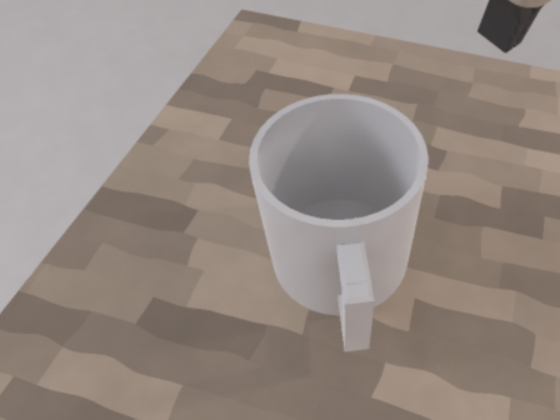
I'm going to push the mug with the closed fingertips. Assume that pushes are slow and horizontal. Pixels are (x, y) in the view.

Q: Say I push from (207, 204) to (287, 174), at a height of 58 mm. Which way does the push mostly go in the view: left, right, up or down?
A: right

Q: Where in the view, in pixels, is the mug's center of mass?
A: (341, 225)

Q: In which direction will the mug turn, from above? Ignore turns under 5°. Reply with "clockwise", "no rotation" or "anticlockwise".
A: clockwise
